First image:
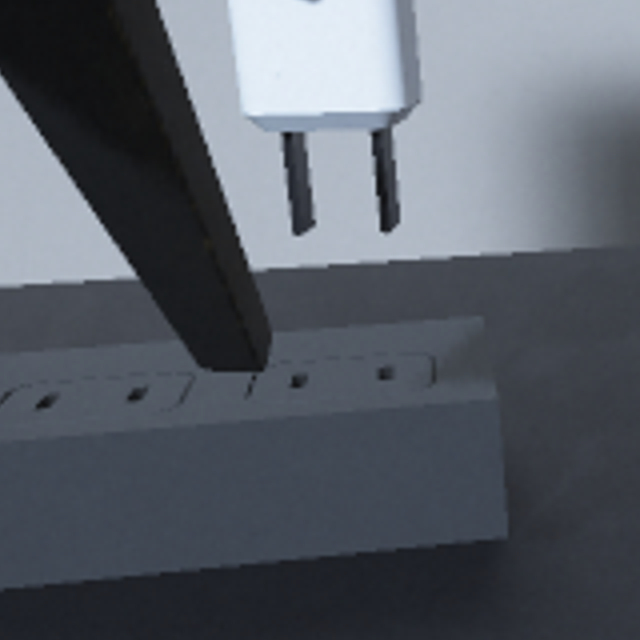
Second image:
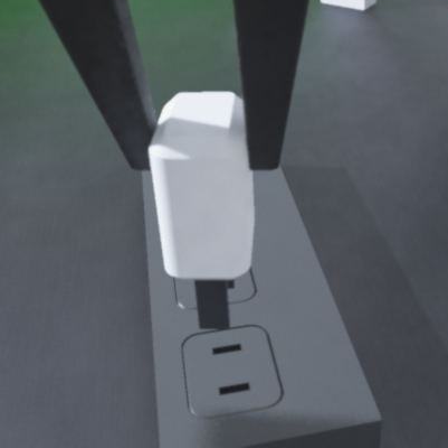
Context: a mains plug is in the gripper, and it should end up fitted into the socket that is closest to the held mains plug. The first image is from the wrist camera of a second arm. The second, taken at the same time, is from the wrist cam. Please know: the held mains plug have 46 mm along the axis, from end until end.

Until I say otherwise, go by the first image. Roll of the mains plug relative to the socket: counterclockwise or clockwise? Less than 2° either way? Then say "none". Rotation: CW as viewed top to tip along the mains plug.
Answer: Clockwise

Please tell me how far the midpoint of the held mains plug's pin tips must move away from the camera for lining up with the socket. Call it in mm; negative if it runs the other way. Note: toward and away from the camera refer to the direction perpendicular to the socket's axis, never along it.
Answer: 2.2

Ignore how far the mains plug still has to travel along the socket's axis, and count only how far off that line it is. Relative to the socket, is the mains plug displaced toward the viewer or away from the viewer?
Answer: Toward the viewer

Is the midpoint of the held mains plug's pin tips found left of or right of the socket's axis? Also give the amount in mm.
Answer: 3.0 mm right

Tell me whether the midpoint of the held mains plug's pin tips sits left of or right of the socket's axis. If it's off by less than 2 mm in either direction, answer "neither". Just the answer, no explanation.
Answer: Right

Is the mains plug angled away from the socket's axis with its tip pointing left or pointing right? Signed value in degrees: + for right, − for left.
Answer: 0
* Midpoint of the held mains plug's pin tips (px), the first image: [347, 230]
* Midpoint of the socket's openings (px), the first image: [342, 376]
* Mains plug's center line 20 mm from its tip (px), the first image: [332, 90]
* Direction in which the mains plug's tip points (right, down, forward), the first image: [0.04, 0.95, 0.30]
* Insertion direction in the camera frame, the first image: [0.04, 0.95, 0.30]
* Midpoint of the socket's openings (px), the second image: [230, 368]
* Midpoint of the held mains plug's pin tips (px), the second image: [217, 307]
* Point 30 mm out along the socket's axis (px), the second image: [222, 269]
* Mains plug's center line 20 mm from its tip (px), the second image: [211, 231]
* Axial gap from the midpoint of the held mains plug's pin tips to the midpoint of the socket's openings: 22.4 mm
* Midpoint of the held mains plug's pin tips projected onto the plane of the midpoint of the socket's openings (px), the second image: [224, 379]
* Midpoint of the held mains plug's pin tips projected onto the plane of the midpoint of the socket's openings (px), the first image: [363, 378]

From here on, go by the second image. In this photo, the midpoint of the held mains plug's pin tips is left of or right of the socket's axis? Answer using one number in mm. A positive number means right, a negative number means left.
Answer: -1.7

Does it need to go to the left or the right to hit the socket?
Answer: right
